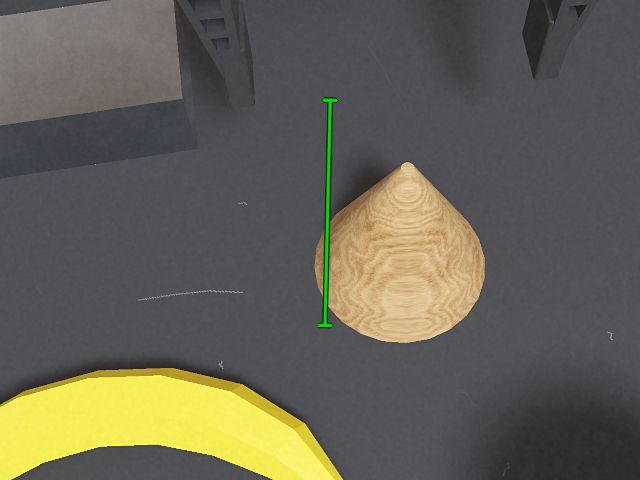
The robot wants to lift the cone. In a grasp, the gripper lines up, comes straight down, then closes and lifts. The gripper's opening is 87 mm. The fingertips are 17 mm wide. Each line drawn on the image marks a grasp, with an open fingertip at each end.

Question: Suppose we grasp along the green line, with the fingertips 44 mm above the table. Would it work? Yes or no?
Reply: No

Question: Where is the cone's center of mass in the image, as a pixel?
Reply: (401, 241)
